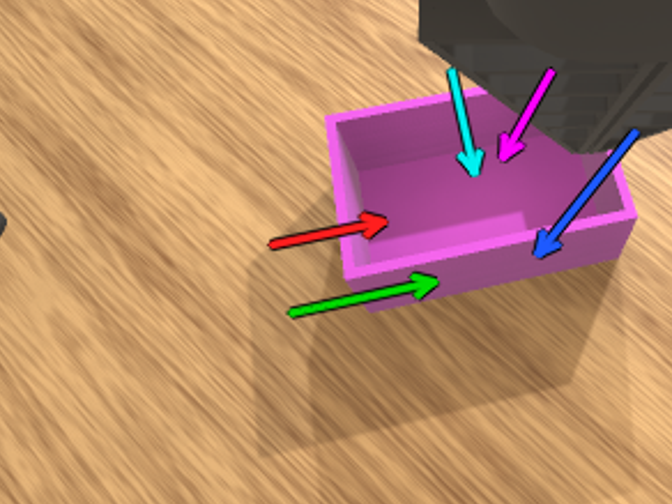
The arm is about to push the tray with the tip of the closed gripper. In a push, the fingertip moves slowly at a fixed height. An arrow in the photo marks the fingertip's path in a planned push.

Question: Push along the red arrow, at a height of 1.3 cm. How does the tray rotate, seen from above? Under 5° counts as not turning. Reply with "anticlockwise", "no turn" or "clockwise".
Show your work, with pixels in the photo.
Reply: The push goes from [272, 244] to [383, 221].
In the photo, it goes mostly right.
The center of mass is at [479, 195]. Projected to the push's height, it's at [479, 201].
The push's line passes through the center of mass.
Pushing right, through the center of mass, slides it with almost no turn.
Answer: no turn
